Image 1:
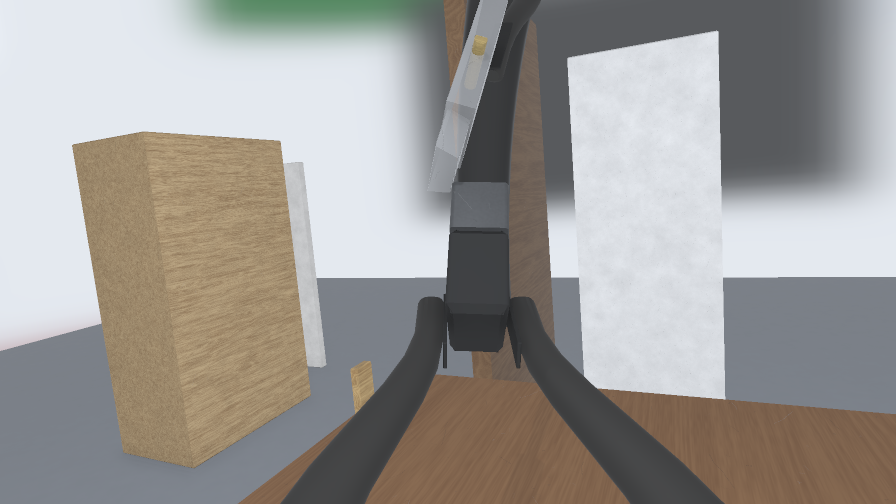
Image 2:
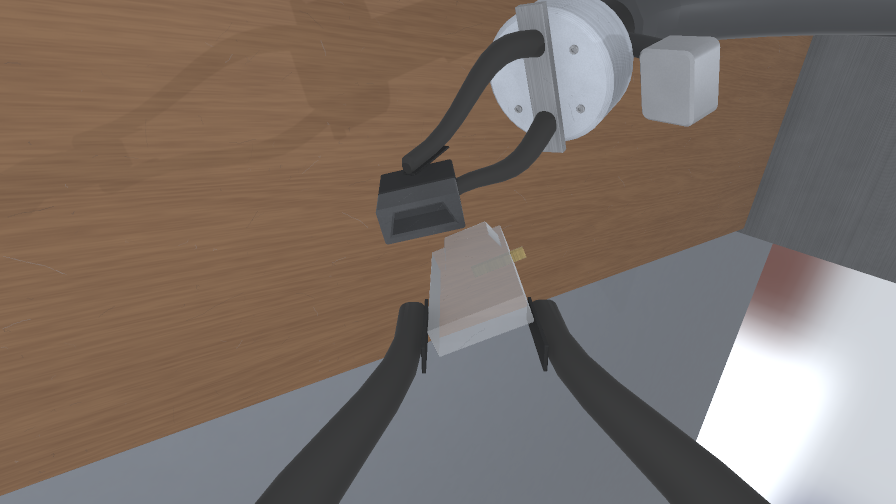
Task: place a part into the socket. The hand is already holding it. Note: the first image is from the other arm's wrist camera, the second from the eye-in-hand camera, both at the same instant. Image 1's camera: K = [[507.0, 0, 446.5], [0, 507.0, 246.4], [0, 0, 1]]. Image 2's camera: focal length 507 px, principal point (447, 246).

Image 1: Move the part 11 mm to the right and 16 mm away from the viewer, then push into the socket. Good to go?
Not yet. Swing the part's back end 11 degrees to the left, pivoting on its tip. Twist it 11 degrees clockwise, as seen from its back end. Then make that move, and guide it straight in.
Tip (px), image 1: (442, 173)
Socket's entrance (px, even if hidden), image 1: (479, 214)
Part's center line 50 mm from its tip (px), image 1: (479, 56)
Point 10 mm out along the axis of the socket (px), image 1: (480, 188)
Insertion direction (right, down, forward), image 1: [-0.05, 0.87, -0.49]
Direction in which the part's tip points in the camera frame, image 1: [-0.24, 0.84, -0.49]
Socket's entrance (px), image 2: (421, 219)
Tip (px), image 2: (468, 236)
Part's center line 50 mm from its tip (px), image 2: (475, 289)
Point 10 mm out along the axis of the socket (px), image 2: (421, 231)
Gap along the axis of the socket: 3 mm
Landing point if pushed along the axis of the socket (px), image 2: (467, 233)
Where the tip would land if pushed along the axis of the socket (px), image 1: (442, 181)

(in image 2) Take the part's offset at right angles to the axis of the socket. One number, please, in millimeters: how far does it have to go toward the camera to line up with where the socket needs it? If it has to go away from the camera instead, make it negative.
+9 mm

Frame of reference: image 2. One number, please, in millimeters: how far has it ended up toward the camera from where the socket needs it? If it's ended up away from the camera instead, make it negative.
-9 mm

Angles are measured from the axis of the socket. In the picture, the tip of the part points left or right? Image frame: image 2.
right

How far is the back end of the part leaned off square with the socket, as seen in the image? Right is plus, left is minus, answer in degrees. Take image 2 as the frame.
-2°
